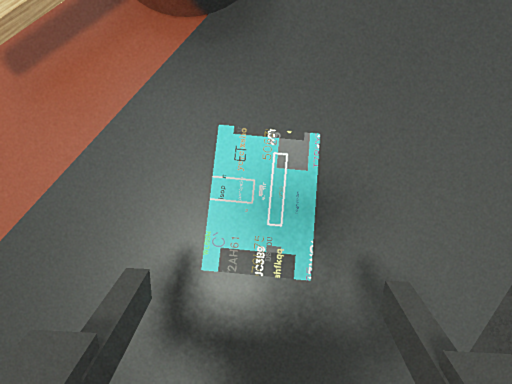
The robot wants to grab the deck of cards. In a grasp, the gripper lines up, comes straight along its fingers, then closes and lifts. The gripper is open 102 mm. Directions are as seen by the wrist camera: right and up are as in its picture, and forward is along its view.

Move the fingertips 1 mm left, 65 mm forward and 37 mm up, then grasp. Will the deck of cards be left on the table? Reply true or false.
false

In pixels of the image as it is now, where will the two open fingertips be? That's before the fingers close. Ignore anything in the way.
[183, 196] and [341, 204]

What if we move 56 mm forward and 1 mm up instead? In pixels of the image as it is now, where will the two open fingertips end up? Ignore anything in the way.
[181, 255] and [345, 263]

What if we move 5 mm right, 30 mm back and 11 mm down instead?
[137, 336] and [426, 351]

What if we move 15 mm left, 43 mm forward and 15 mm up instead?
[149, 236] and [325, 244]

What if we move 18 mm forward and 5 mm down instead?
[163, 282] and [366, 292]
